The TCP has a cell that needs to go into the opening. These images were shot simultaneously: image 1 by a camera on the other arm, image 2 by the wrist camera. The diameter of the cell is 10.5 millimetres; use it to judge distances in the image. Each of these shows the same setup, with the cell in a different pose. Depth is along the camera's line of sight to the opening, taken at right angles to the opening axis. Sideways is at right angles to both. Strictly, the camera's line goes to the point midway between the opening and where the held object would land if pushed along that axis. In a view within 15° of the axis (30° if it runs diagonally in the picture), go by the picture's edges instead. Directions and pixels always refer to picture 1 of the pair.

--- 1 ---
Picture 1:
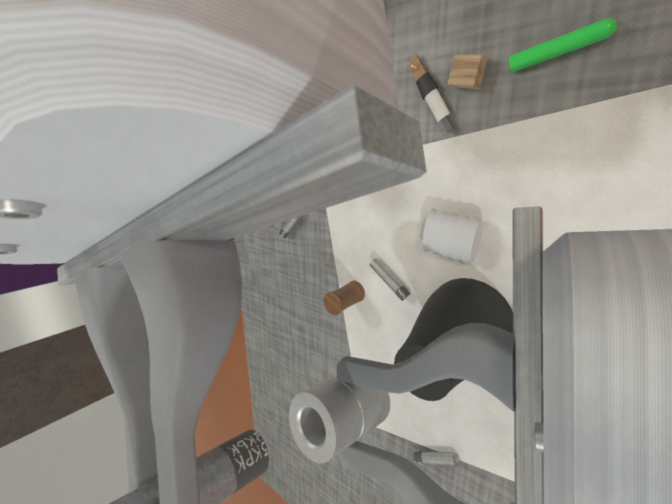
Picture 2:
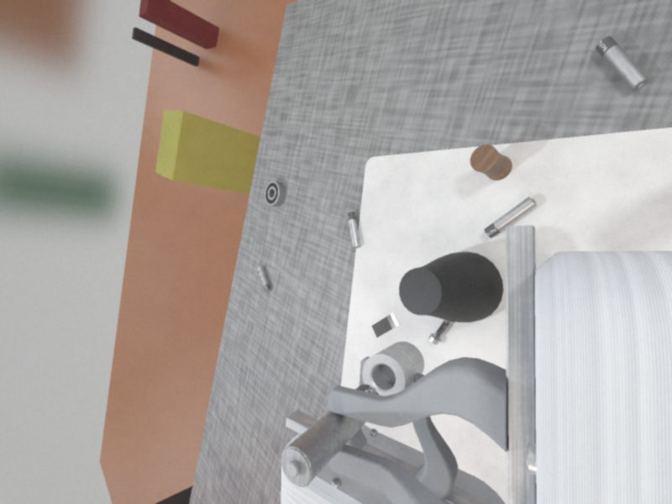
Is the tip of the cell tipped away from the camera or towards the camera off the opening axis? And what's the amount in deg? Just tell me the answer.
4° away
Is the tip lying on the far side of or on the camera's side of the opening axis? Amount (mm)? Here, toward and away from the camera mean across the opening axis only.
2.3 mm to the camera's side
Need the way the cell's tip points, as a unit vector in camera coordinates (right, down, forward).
[0.61, -0.01, 0.79]

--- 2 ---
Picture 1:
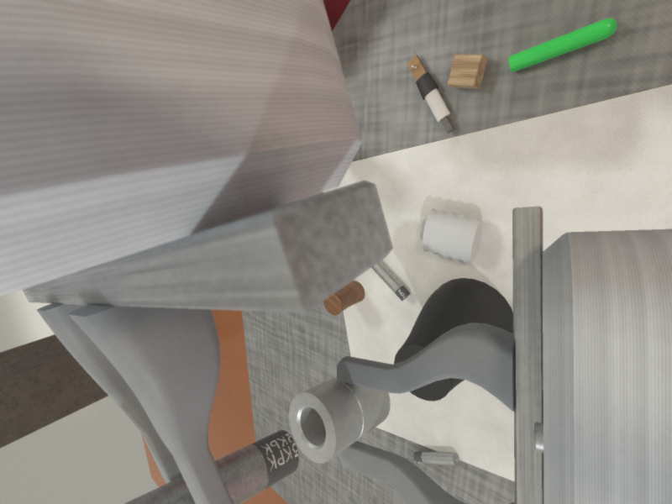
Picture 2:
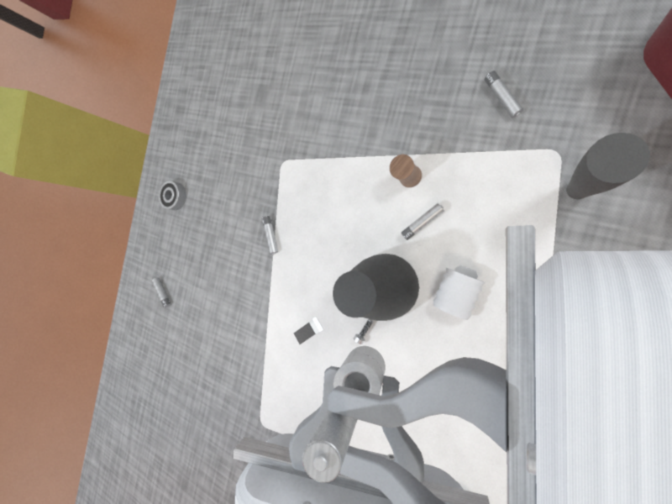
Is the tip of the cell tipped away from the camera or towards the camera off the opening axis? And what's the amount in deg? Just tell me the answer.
2° towards
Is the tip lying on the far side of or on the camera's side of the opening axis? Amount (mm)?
1.1 mm to the camera's side
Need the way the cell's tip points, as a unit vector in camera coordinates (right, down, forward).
[0.71, -0.01, 0.71]

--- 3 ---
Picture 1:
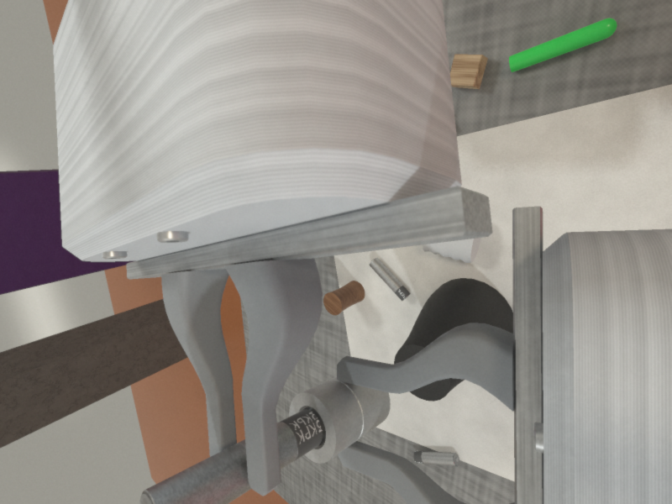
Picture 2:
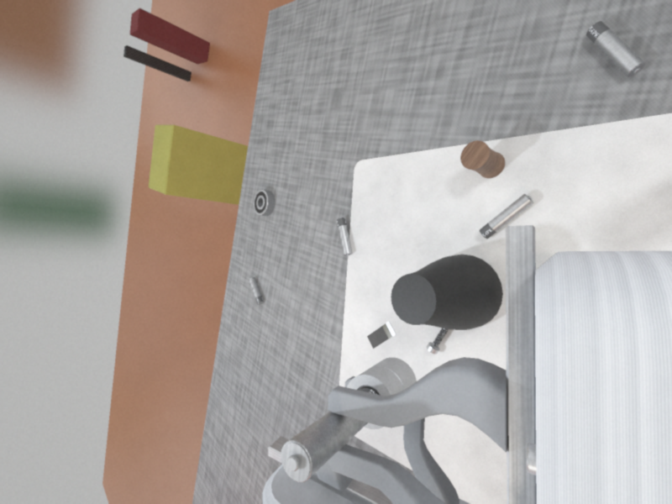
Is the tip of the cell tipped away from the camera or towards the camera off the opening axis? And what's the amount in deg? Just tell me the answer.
0°
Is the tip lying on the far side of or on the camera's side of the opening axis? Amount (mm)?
0.0 mm
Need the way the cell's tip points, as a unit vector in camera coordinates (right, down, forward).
[0.67, -0.02, 0.74]

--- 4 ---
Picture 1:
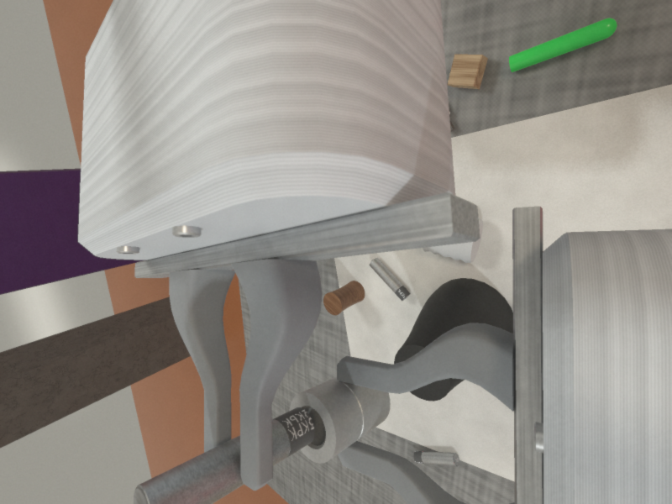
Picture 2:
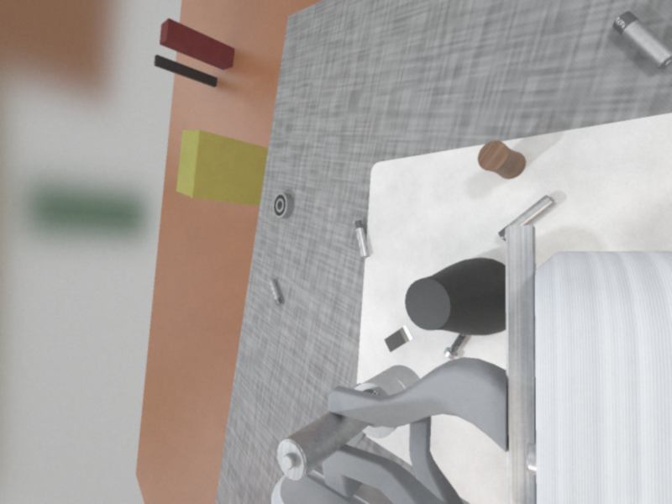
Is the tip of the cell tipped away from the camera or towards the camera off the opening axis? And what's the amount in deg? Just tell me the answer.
0°
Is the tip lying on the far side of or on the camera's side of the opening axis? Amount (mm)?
2.4 mm to the far side
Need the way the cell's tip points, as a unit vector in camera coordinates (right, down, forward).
[0.67, -0.02, 0.74]

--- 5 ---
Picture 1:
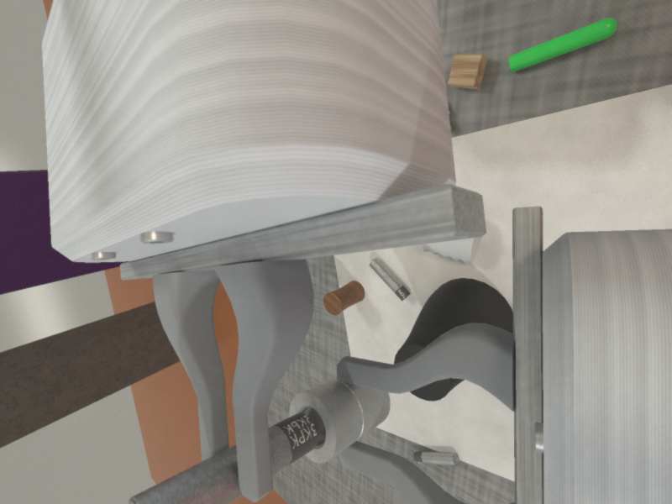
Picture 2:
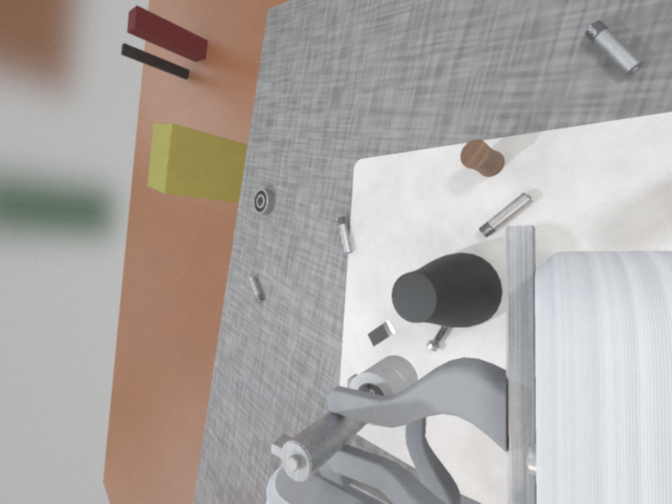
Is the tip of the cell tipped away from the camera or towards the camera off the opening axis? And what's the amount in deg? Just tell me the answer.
0°
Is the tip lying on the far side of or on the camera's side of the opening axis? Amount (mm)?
0.2 mm to the camera's side
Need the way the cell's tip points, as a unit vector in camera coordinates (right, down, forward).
[0.67, -0.02, 0.74]

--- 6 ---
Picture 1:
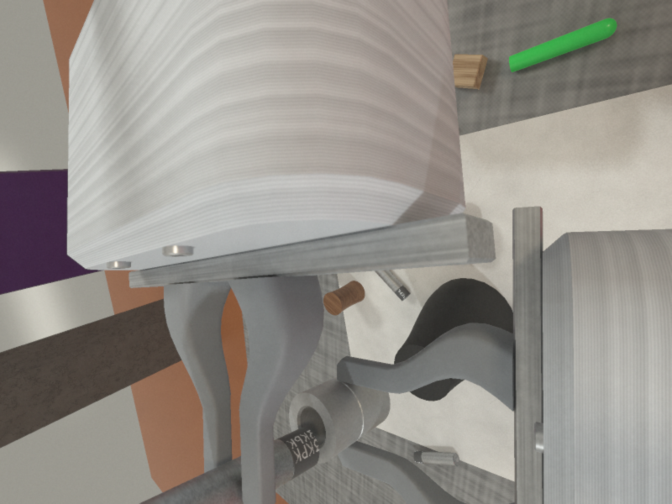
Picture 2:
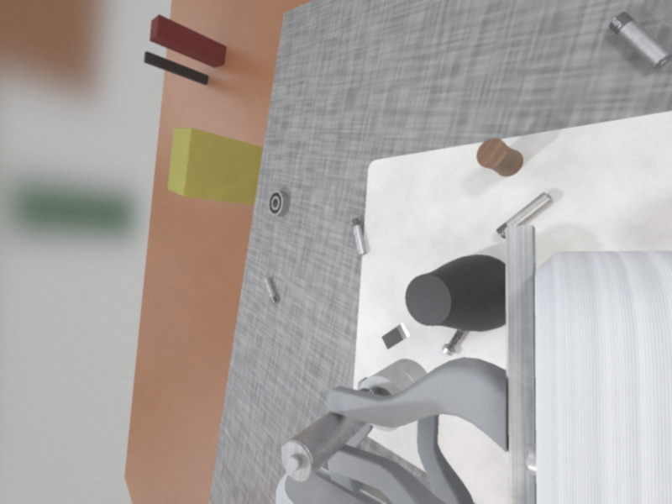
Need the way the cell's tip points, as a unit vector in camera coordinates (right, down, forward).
[0.68, 0.04, 0.74]
